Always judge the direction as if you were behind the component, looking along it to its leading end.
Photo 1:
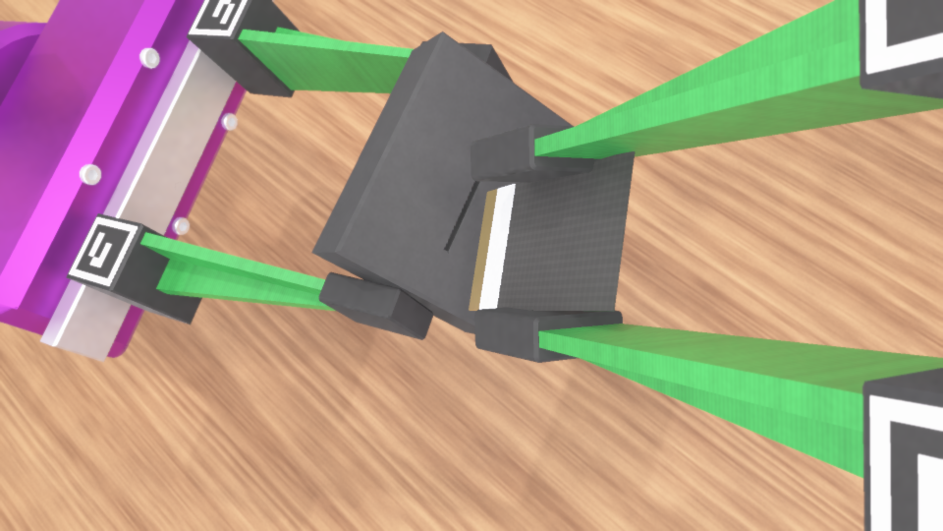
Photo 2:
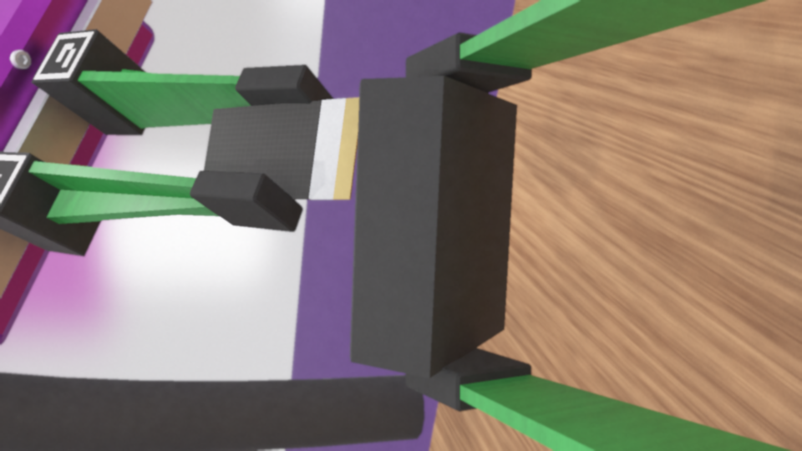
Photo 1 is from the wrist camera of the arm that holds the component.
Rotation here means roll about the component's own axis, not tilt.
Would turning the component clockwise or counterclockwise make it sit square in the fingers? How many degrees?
Counterclockwise, 13.7°
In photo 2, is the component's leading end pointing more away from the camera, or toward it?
Toward
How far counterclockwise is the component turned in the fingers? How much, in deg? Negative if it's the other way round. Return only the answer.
-13.7
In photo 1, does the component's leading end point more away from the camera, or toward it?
Away
